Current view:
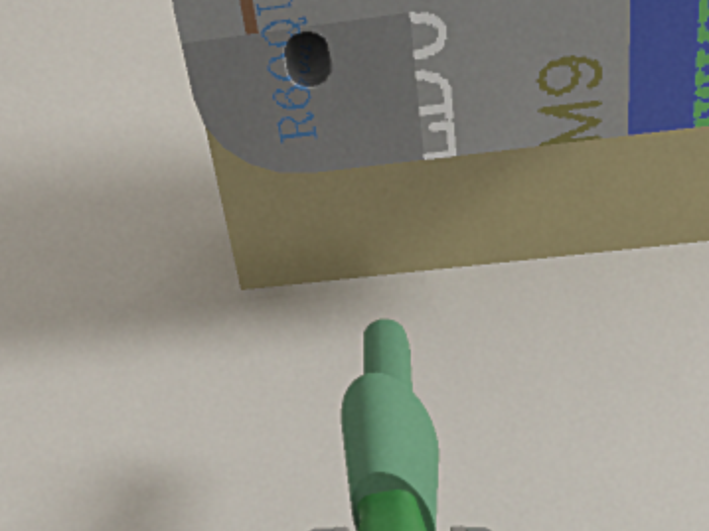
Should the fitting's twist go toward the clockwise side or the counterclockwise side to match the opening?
clockwise

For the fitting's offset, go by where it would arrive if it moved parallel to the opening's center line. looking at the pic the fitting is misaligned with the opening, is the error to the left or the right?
to the right

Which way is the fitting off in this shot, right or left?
It's off to the right.

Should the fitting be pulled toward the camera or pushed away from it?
pulled

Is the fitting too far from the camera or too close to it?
Too far from the camera, by 22.3 mm.

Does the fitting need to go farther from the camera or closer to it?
Closer to the camera, by 22.3 mm.
